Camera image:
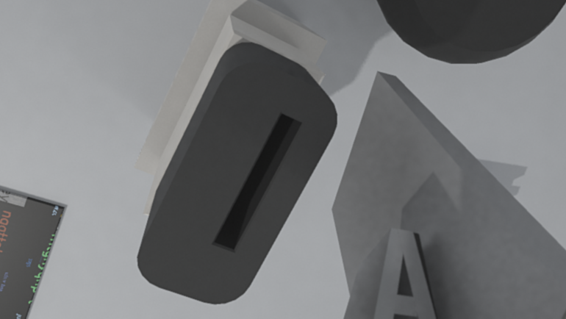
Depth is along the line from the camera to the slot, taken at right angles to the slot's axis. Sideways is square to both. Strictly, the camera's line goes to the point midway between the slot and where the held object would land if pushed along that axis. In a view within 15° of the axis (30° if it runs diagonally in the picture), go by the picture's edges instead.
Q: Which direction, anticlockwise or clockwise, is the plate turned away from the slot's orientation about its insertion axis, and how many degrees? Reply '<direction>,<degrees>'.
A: anticlockwise,13
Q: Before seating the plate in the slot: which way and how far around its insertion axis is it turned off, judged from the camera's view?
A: counterclockwise 13°
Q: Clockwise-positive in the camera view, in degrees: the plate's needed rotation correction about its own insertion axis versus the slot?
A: 13°
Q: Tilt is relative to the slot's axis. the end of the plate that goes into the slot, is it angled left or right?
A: right
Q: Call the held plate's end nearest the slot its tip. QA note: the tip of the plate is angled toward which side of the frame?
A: Right
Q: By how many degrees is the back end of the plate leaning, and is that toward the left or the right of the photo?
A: 7°, toward the left.
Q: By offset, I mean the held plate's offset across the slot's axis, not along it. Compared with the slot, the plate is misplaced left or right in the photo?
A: Right
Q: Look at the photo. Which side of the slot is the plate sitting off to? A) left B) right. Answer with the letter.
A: B
